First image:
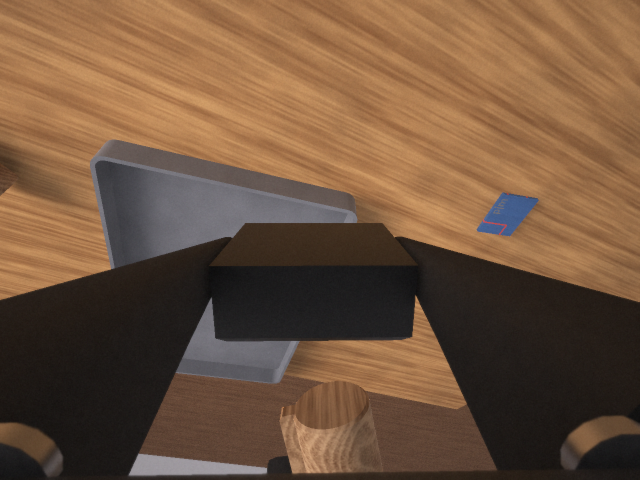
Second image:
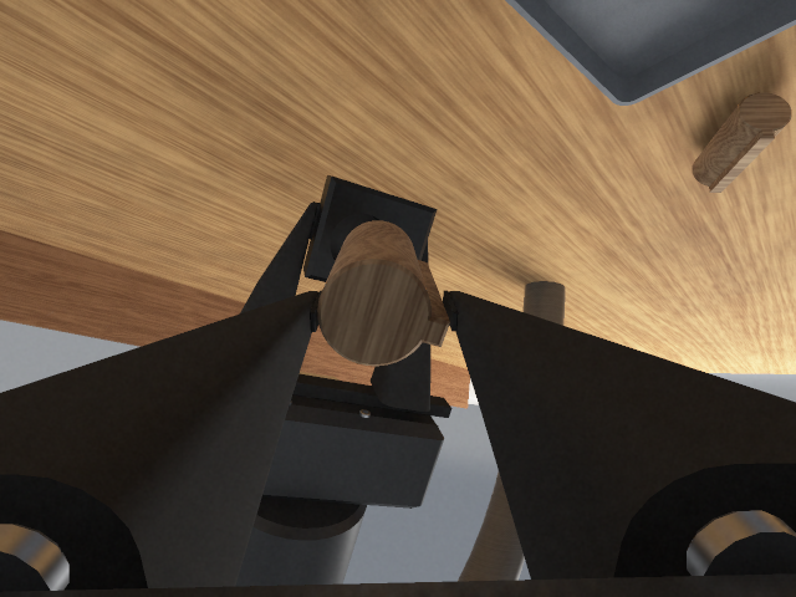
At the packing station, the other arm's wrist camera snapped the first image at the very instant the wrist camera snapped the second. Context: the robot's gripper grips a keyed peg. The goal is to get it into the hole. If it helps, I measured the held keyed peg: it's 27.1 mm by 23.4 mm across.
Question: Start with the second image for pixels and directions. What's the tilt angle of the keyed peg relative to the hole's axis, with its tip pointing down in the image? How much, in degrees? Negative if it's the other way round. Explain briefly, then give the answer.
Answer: Tip at x=378, y=257
50 mm back along its center line: x=375, y=311
If it were straight, that would be at x=426, y=302
The difference has a component of 7.0 px down in the image
At about 4.55 px/mm, that's 7.0 / 4.55 = 1.5 mm
Its tail end leans asin(1.5 / 50) = 2° that way, so its tip points up in the image
Answer: -2
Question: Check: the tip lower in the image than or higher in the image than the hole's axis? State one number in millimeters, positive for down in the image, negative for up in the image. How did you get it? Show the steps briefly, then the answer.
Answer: Tip at x=378, y=257, hole at x=360, y=244
Gap along the axis ≈ 31.8 mm
Pushed straight in, it lands at x=361, y=241
Its miss has a component of 3.2 px up in the image
Scale that way ≈ 2.58 px/mm
Offset = 3.2 / 2.58 = 1.2 mm
Answer: -1.2
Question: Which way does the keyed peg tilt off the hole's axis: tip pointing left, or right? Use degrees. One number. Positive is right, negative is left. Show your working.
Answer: Tip at x=378, y=257
50 mm back along its center line: x=375, y=311
If it were straight, that would be at x=426, y=302
The difference has a component of 50.1 px left
At about 4.64 px/mm, that's 50.1 / 4.64 = 10.8 mm
Its tail end leans asin(10.8 / 50) = 12° that way, so its tip points right
Answer: 12
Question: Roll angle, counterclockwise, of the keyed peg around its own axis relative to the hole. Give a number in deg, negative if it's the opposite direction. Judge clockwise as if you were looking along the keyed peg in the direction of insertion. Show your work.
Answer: Across its tip, its midline runs from x=339, y=245 to x=416, y=268
Matched to the hole, that would run from x=339, y=245 to x=416, y=268
So it's rolled about 0°
Answer: 0
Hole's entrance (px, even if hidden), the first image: x=330, y=308
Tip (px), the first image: x=330, y=402
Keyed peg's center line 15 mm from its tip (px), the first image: x=339, y=445
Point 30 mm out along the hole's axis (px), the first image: x=329, y=400
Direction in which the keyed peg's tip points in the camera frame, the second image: [-0.03, -0.32, 0.95]
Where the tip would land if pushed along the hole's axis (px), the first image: x=331, y=306
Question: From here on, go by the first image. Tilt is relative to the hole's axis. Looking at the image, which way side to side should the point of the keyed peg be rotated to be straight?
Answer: Right
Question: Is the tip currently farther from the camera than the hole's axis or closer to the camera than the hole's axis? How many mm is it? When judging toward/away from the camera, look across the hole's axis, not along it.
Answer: 1.3 mm farther
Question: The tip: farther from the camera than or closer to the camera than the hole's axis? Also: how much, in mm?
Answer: 1.3 mm farther
